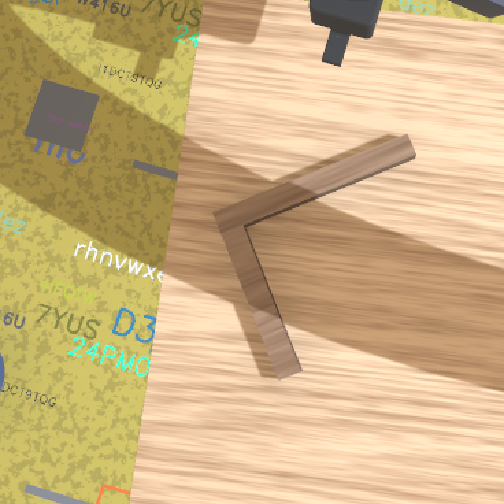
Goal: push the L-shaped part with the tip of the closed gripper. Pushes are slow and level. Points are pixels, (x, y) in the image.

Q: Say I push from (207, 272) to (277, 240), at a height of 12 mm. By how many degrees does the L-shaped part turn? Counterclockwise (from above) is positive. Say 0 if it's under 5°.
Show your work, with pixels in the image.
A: In the image, it goes mostly right.
The center of mass is at (292, 234).
The push's line passes through the center of mass.
Pushing right, through the center of mass, slides it with almost no turn.
Answer: 0
